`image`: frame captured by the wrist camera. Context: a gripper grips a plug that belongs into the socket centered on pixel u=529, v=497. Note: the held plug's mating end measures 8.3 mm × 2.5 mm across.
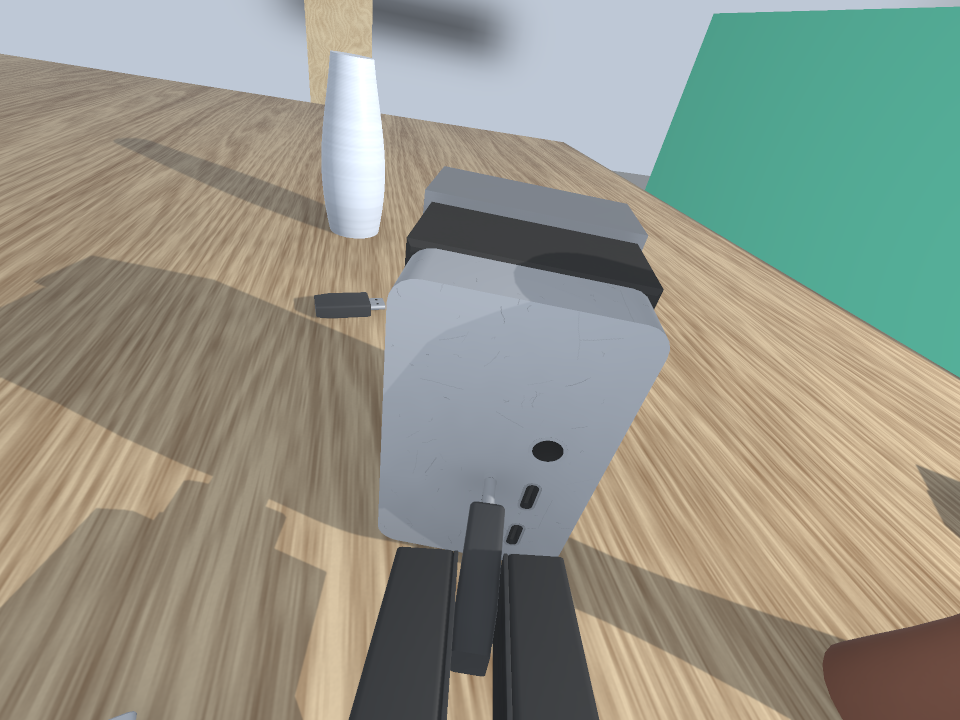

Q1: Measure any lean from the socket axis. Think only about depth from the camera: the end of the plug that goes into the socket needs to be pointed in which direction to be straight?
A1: Away from the camera
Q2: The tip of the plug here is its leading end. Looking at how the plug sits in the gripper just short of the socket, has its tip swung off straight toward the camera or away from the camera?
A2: Its tip has swung 4° toward the camera.
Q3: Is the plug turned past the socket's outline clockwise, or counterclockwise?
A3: counterclockwise
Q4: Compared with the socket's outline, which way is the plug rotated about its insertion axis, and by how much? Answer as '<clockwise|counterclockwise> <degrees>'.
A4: counterclockwise 5
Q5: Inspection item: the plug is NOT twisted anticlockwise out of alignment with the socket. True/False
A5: False
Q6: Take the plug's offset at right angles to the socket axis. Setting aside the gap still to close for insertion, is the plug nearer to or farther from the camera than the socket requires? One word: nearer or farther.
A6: nearer
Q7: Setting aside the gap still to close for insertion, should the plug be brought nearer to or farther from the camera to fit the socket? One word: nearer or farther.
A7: farther
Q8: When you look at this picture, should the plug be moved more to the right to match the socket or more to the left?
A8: right
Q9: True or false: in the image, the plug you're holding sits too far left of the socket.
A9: True
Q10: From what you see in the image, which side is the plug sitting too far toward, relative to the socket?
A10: The left
